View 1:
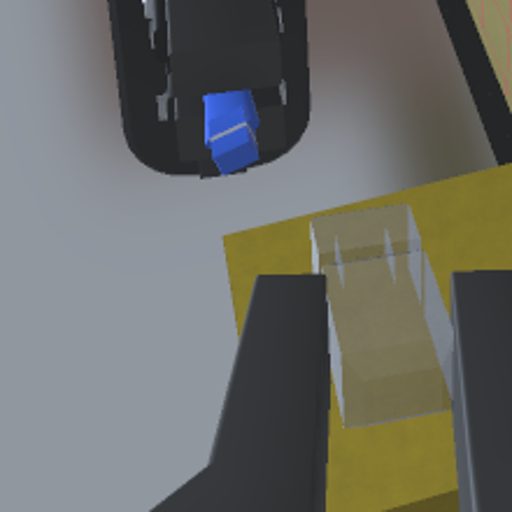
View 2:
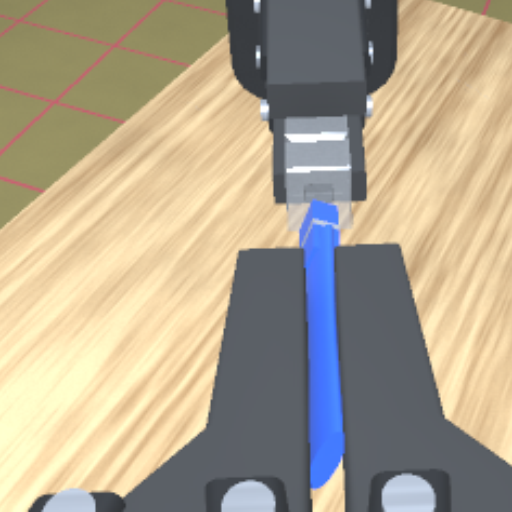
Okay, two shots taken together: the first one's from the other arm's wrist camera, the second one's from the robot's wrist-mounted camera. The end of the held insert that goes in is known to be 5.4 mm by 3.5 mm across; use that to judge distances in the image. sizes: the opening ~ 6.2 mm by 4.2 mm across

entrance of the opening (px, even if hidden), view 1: (359, 241)
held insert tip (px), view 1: (236, 159)
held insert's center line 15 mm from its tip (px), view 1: (227, 98)
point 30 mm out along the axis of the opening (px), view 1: (322, 106)
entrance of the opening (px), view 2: (319, 200)
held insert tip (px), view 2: (318, 217)
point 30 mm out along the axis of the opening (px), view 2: (325, 358)
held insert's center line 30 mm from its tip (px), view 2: (325, 412)
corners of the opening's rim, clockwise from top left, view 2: (304, 184), (332, 183), (333, 216), (305, 217)
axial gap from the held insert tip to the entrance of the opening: 19.7 mm
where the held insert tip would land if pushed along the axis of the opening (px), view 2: (314, 127)
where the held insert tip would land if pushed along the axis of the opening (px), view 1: (249, 257)
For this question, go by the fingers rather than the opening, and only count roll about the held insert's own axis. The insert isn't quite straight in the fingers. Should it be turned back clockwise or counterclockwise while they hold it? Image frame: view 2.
It should be turned back counterclockwise, 21 degrees.
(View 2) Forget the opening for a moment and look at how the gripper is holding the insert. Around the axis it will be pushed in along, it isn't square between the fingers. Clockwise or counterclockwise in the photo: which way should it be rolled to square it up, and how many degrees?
counterclockwise, 21 degrees
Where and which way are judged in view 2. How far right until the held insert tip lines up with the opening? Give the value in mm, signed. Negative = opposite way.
0.2
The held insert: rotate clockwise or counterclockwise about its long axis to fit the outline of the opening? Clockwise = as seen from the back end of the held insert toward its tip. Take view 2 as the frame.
counterclockwise
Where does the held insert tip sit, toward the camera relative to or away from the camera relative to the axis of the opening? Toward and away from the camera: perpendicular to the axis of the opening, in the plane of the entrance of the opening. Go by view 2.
toward
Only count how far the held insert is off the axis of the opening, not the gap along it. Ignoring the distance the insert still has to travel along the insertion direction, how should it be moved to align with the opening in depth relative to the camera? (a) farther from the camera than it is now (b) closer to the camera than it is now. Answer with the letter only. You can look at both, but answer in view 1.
a
